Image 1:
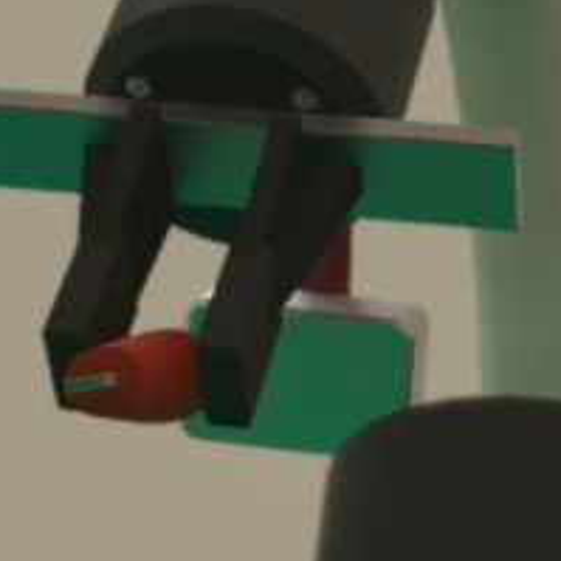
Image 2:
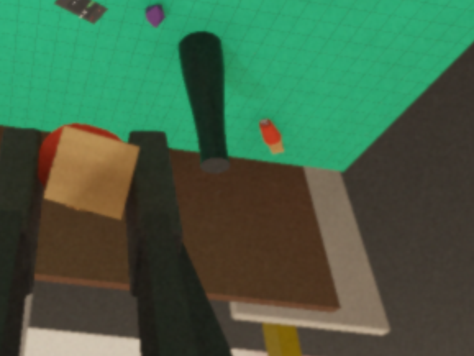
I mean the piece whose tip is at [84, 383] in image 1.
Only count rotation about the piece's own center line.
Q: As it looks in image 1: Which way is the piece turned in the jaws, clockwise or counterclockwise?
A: Counterclockwise
